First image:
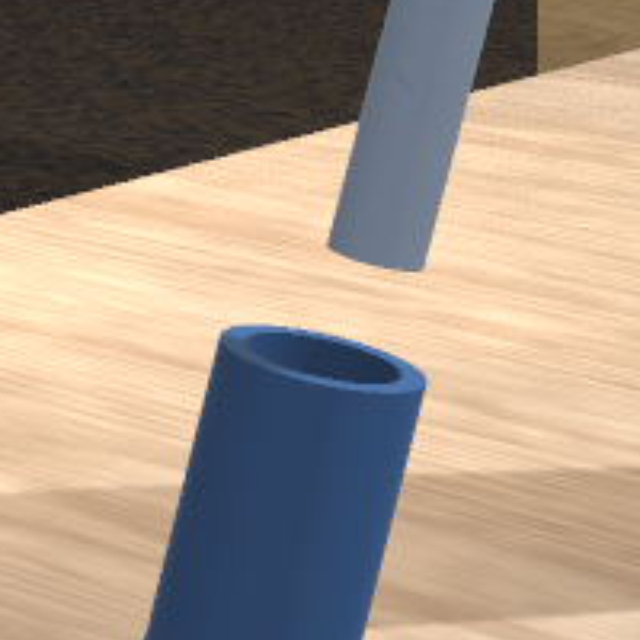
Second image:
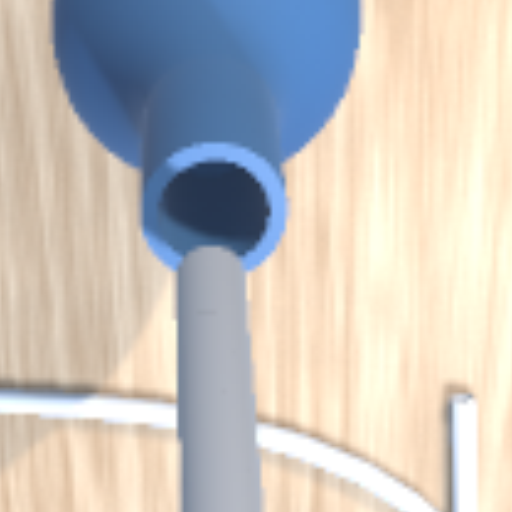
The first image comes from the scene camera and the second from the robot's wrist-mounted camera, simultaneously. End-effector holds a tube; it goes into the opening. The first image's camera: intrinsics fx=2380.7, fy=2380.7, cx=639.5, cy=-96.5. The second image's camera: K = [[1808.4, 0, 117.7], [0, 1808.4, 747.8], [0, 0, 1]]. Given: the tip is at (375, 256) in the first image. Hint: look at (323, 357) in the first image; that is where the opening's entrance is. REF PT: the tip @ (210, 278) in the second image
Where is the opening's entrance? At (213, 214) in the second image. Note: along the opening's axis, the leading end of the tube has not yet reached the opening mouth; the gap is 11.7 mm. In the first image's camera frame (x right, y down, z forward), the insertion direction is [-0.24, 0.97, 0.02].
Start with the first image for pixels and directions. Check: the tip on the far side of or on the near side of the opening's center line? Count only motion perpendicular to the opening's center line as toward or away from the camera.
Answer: Near side

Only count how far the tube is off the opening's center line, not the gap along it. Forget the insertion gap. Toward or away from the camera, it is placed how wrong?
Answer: Too much toward the camera

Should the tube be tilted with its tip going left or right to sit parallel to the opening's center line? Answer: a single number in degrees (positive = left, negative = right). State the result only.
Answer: -1

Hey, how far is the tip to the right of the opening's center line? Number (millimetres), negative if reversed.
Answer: 2.5

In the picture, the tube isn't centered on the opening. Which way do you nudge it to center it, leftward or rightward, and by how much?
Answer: Leftward, 2.5 mm

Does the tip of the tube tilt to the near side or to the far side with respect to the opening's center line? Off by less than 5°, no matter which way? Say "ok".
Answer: ok

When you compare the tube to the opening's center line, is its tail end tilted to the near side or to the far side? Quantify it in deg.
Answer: 0°
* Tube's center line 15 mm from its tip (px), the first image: (413, 110)
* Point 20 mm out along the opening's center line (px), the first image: (371, 164)
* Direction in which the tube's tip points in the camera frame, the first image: [-0.25, 0.97, 0.02]
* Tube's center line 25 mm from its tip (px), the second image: (214, 372)
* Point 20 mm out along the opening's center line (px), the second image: (216, 281)
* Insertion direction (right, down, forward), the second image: [0.02, -0.68, 0.74]
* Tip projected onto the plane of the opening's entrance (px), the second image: (208, 239)
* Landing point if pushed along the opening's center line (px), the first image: (347, 370)

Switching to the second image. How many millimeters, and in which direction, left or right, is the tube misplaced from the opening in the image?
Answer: 0.8 mm, left

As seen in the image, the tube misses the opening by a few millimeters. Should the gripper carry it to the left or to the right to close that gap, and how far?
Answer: To the right, 0.8 mm
